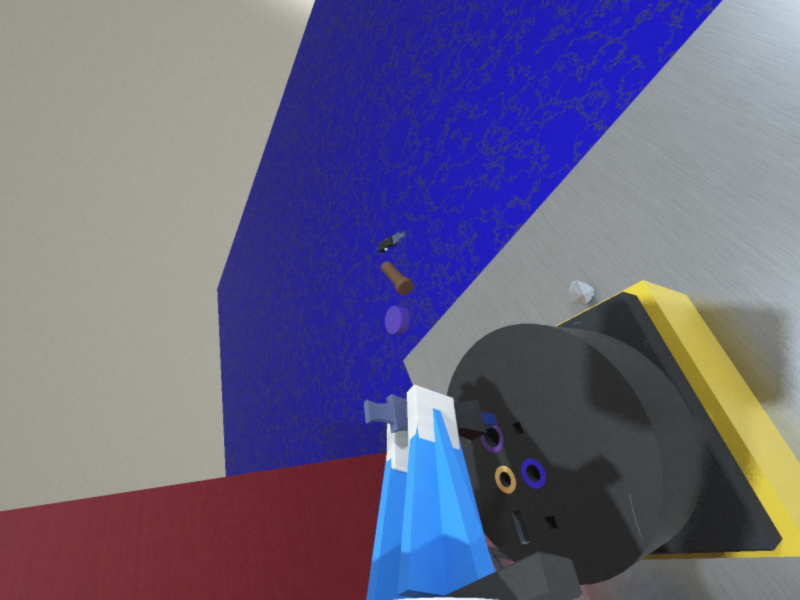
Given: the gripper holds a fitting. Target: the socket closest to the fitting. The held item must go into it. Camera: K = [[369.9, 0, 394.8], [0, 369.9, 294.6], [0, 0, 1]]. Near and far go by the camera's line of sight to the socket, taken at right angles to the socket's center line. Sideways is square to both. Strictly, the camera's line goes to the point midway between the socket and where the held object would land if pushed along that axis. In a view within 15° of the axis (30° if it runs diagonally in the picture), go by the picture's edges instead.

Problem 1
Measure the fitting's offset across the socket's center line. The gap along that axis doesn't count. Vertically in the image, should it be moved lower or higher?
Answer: Lower

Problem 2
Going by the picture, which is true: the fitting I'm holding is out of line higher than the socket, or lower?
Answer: higher

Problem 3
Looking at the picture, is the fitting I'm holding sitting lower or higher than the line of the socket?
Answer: higher

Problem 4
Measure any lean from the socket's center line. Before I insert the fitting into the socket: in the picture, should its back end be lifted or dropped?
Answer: Dropped

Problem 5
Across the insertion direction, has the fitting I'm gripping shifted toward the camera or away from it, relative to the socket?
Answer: It has shifted toward the camera.

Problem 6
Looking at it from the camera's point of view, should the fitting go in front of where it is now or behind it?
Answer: behind

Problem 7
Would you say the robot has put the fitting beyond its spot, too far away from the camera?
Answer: No
